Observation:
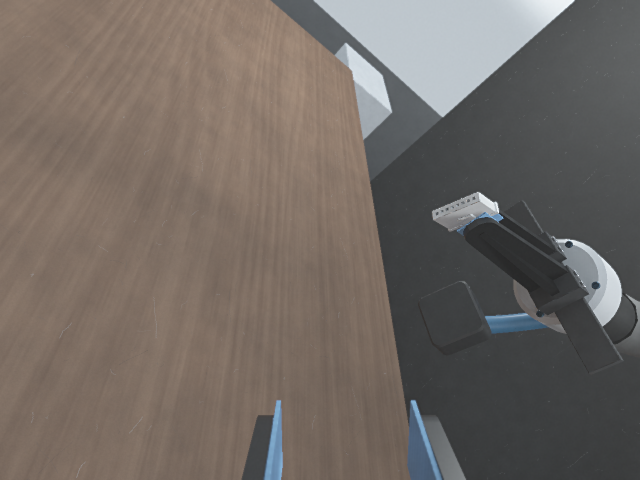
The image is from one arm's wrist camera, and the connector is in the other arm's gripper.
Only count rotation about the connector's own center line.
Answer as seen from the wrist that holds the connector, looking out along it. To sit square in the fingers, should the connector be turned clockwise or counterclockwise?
clockwise
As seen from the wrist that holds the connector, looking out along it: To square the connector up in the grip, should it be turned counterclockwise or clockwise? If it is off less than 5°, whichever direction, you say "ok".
clockwise
